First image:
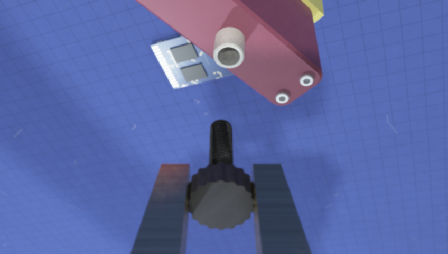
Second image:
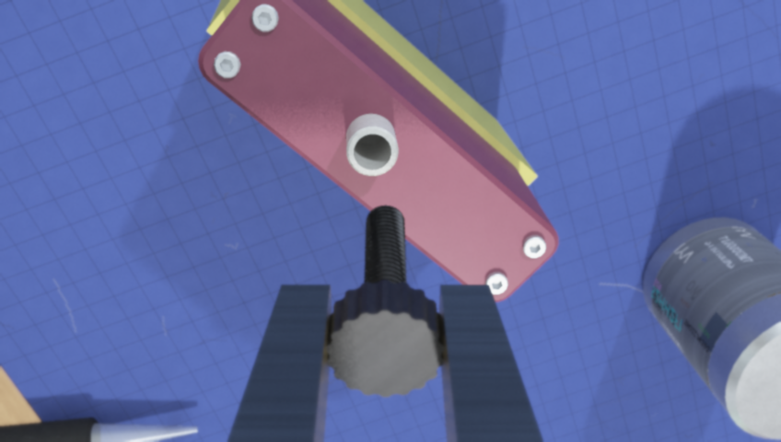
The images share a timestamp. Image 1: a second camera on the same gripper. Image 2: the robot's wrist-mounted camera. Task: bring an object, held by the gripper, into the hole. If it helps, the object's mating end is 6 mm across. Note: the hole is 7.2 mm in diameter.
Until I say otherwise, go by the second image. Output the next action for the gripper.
Tilt the object's tail end 4° right and 11° closer to the camera, pivoting on its tip. Move the object 0.7 mm left. Then slide it straight in.
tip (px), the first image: (221, 128)
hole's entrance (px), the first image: (228, 56)
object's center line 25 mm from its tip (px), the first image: (221, 193)
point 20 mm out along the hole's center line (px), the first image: (225, 98)
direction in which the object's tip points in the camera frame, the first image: [0.00, -0.56, 0.83]
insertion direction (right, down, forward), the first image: [0.05, -0.71, 0.70]
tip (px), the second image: (385, 220)
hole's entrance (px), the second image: (372, 152)
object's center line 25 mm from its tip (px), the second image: (385, 333)
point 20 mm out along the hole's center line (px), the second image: (377, 190)
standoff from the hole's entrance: 31.9 mm
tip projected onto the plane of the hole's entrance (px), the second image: (376, 153)
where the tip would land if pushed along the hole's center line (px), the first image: (226, 55)

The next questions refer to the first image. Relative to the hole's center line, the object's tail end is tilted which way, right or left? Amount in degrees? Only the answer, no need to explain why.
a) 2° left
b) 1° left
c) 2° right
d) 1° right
c

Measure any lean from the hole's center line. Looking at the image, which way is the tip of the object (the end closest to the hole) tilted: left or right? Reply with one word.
left

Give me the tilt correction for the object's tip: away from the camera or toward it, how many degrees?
Toward the camera, 11°

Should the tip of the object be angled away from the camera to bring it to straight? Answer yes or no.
no
